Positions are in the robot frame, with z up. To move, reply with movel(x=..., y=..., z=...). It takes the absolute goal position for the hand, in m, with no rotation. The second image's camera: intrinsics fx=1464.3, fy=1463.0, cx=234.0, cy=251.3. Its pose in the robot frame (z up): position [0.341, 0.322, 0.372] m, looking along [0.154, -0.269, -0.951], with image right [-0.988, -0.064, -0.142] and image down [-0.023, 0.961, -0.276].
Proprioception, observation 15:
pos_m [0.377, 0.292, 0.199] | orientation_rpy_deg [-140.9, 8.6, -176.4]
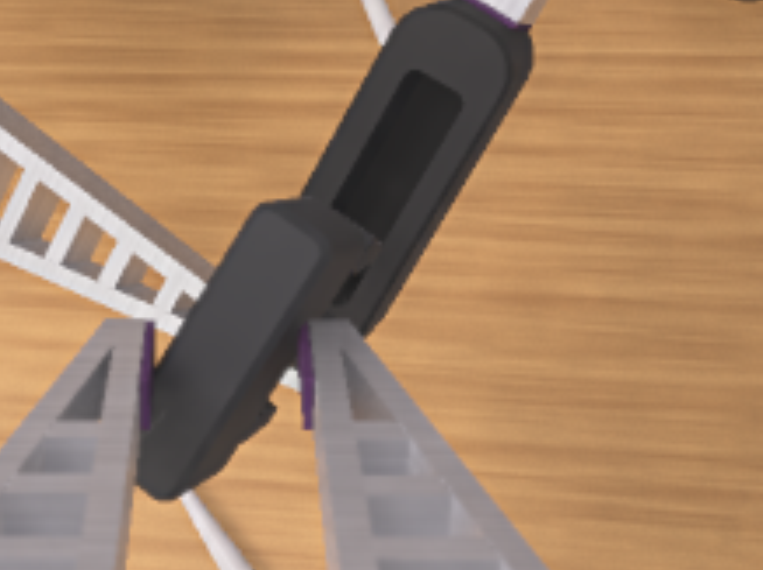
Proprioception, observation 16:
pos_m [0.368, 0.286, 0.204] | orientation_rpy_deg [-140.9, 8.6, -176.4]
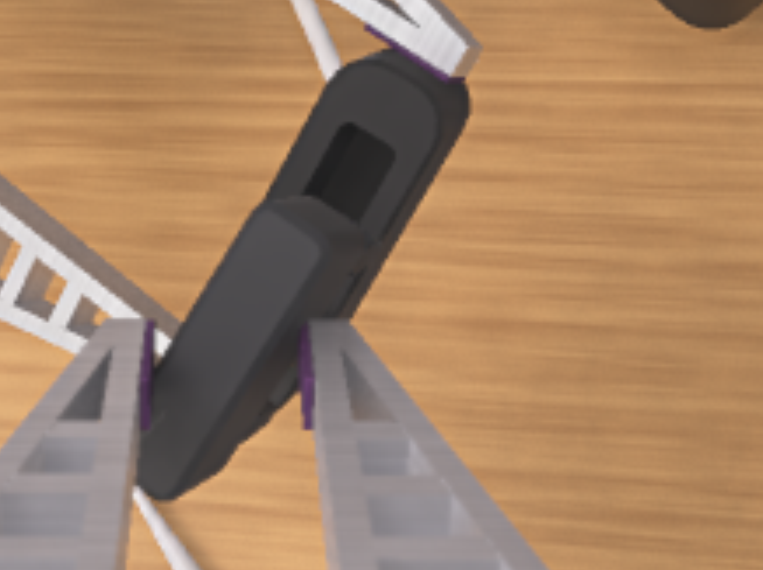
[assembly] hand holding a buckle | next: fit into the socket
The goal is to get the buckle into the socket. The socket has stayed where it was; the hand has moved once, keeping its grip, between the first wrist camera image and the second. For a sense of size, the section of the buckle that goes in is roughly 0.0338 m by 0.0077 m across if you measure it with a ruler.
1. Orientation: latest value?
[-140.9, 8.6, -176.4]

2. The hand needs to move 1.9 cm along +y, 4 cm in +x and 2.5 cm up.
movel(x=0.408, y=0.305, z=0.229)

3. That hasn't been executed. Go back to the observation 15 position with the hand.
movel(x=0.377, y=0.292, z=0.199)
